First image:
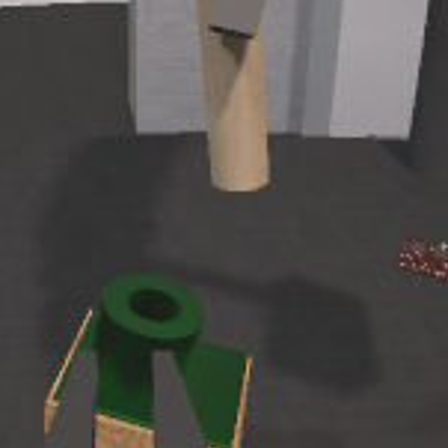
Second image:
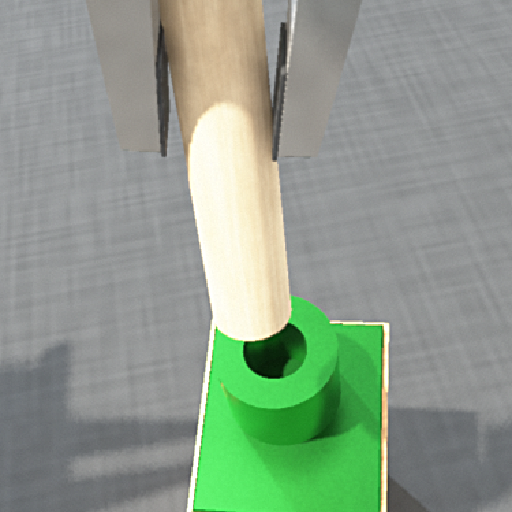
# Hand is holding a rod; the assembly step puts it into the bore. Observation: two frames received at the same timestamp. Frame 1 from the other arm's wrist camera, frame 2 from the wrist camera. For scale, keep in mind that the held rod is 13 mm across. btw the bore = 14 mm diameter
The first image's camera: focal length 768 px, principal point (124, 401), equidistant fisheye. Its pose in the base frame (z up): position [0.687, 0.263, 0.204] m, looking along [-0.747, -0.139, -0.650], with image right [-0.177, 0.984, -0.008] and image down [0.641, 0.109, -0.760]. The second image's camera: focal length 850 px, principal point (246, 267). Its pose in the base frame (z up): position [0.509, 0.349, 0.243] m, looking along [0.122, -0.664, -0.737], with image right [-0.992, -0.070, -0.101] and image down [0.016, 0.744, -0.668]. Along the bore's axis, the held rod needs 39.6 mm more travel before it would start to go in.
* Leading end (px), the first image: (240, 179)
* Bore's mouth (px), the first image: (154, 304)
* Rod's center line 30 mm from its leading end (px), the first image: (231, 51)
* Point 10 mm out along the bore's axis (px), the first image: (162, 272)
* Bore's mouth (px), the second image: (274, 349)
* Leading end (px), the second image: (252, 311)
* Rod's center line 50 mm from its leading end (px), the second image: (214, 34)
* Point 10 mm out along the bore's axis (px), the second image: (270, 328)
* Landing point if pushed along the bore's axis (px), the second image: (274, 401)
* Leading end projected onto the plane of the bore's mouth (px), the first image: (199, 316)
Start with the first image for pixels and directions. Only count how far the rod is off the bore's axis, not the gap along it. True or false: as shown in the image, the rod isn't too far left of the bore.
True
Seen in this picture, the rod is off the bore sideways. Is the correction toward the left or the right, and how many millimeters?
Toward the left, 12 mm
